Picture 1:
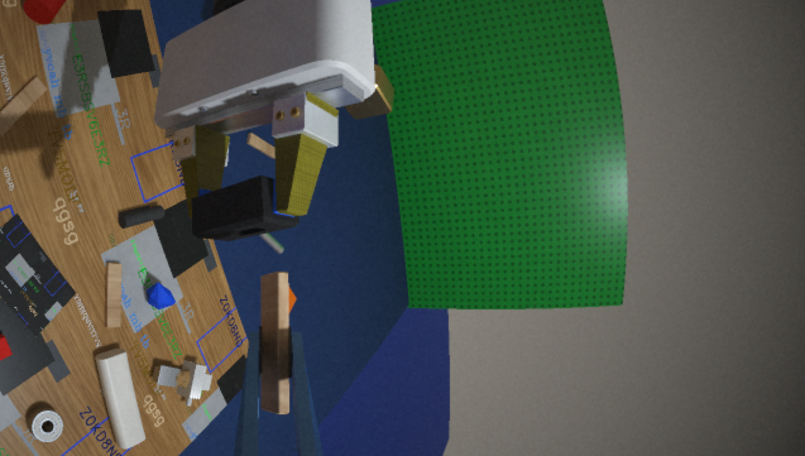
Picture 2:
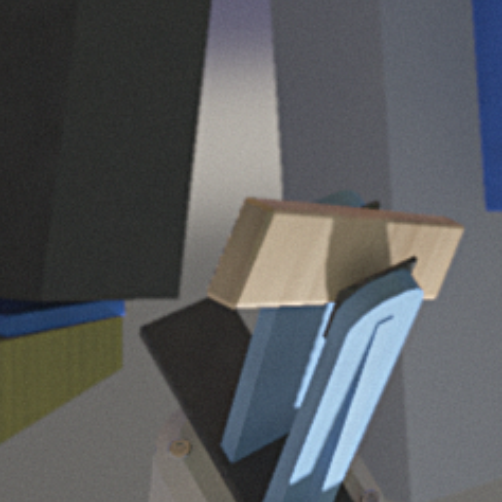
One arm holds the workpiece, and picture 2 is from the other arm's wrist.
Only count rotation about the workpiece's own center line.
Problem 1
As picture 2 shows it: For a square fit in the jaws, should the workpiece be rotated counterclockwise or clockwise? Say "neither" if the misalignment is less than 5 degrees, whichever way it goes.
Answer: Clockwise

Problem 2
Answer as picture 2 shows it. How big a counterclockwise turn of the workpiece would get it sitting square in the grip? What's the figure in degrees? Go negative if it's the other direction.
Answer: -29

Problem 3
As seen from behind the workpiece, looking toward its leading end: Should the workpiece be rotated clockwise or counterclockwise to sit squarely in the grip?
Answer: Counterclockwise
